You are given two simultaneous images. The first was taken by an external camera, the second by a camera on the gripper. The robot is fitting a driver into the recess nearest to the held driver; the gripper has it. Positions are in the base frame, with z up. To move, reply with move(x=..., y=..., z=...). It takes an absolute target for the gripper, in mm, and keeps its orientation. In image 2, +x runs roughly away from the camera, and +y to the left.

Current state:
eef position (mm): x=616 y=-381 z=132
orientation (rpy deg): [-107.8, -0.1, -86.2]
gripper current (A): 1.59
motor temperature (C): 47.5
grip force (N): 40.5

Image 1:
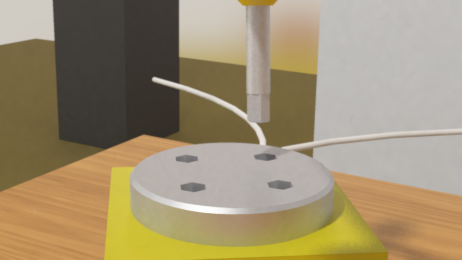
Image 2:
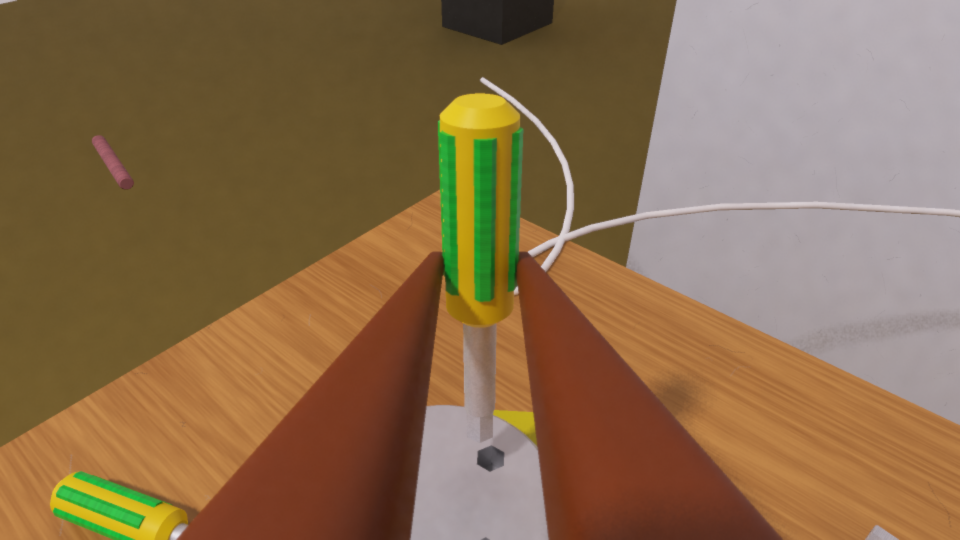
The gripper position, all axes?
x=616 y=-381 z=132
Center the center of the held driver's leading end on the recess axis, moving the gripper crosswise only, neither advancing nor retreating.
move(x=617, y=-384, z=132)
